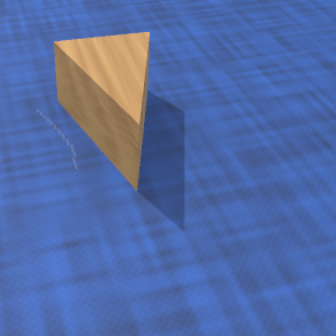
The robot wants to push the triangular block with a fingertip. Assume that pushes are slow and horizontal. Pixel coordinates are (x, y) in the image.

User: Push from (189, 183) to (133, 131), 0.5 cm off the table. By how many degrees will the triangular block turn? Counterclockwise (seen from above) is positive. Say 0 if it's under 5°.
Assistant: -34
